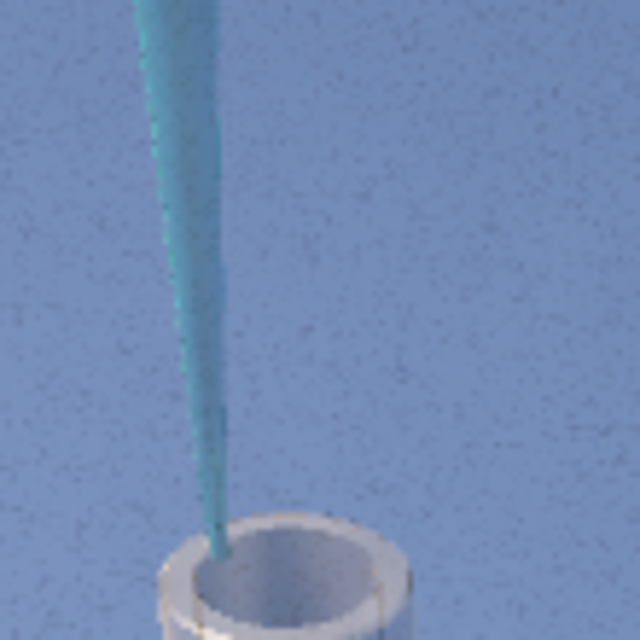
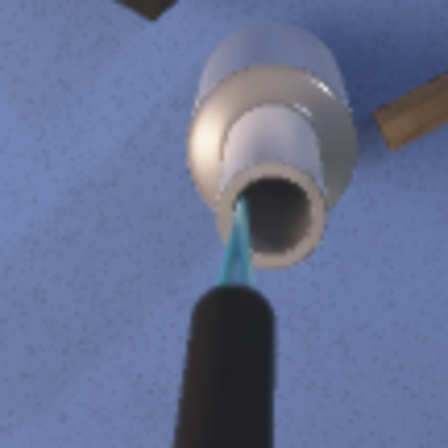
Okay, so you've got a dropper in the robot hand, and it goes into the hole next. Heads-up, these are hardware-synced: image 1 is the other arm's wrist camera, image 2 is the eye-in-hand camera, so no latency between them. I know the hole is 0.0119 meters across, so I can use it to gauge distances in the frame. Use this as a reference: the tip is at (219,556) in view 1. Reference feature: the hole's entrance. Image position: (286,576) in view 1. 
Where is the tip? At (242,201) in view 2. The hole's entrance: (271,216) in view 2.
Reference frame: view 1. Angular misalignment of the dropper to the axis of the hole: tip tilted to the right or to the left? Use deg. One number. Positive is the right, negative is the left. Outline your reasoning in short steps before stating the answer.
Tip at (219,556)
30 mm back along its center line: (185,127)
If it were straight, that would be at (189,109)
The difference has a component of 4.8 px to the left
At about 17.15 px/mm, that's 4.8 / 17.15 = 0.3 mm
Its rear end leans asin(0.3 / 30) = 1° that way, so its tip points to the right
Answer: 1
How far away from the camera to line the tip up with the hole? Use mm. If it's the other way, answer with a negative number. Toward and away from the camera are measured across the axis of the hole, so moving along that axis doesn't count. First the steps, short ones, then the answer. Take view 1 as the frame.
Tip at (219,556), hole at (286,576)
Gap along the axis ≈ 0.2 mm
Pushed straight in, it lands at (219,559)
Its miss has a component of 19.9 px further from the camera
Scale that way ≈ 8.44 px/mm
Offset = 19.9 / 8.44 = 2.4 mm
Answer: -2.4
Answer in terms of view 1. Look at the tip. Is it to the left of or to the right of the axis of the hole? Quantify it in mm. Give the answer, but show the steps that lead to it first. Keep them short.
Tip at (219,556), hole at (286,576)
Gap along the axis ≈ 0.2 mm
Pushed straight in, it lands at (219,559)
Its miss has a component of 66.1 px to the left
Scale that way ≈ 15.67 px/mm
Offset = 66.1 / 15.67 = 4.2 mm
Answer: 4.2 mm left
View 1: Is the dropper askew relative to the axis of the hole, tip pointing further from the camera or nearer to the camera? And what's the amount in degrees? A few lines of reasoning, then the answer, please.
If it were straight, the dropper would be seen about 59° from end-on
It's seen about 54° from end-on
Its rear end leans 59 - 54 = 5° nearer to the camera, so its tip points further from the camera
Answer: 5° further
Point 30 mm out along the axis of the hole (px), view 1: (263,129)
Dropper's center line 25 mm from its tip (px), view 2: (238,252)
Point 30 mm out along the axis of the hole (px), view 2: (272,263)
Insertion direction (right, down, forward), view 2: [0.06, -0.30, 0.95]
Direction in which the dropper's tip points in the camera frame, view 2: [0.06, -0.37, 0.93]
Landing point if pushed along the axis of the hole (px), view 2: (242,201)
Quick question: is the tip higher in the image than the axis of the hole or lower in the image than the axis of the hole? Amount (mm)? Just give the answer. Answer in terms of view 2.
2.1 mm higher
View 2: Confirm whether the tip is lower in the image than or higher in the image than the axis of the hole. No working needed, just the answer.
Higher
